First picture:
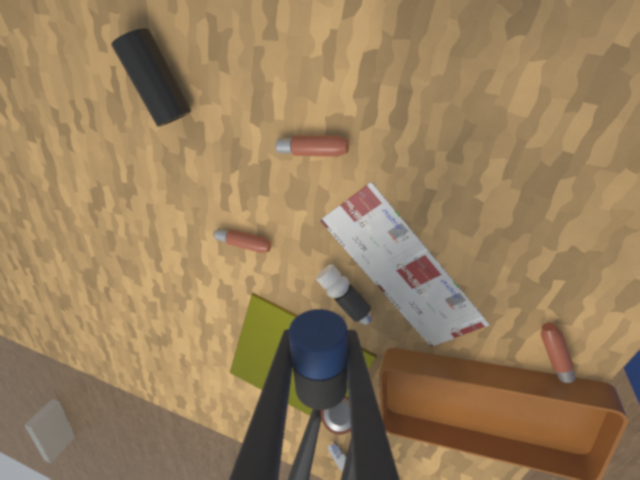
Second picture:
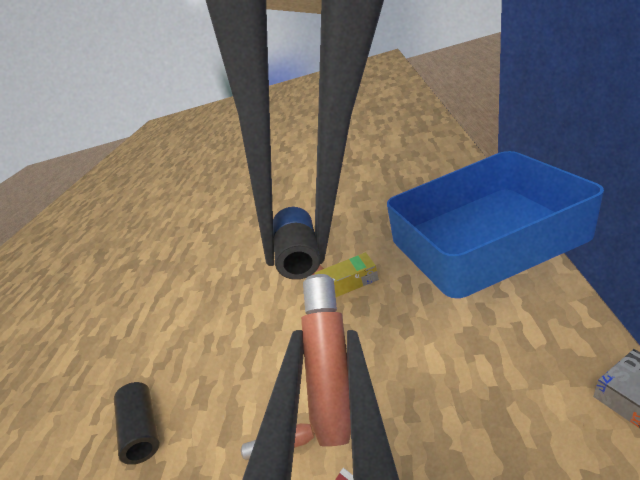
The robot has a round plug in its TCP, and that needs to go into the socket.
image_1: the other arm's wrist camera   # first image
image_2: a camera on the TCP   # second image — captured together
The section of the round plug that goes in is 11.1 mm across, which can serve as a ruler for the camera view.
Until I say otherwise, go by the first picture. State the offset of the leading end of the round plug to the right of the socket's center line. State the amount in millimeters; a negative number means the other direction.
+5.9

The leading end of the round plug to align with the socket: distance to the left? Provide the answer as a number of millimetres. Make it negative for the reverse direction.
+5.9

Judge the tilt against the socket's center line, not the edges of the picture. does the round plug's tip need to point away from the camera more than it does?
yes

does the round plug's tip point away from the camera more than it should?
no

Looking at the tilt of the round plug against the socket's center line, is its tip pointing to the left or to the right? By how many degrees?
Left, 1°

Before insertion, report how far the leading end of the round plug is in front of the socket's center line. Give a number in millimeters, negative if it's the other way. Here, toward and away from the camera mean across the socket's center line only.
+2.7
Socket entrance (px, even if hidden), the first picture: [321, 387]
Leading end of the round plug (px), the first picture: [339, 413]
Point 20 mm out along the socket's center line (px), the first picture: [323, 420]
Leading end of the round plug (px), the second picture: [317, 277]
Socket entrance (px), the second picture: [298, 263]
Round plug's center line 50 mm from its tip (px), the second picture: [333, 431]
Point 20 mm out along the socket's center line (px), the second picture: [303, 300]
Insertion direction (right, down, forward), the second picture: [-0.12, -0.60, 0.79]
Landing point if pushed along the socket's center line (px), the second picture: [313, 257]
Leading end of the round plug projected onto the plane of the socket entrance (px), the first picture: [339, 393]

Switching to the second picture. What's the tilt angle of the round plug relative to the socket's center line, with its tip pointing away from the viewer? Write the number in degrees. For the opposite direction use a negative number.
-31

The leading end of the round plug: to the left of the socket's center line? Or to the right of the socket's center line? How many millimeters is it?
Right, 6.3 mm

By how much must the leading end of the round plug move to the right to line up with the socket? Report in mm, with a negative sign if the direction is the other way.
-6.3
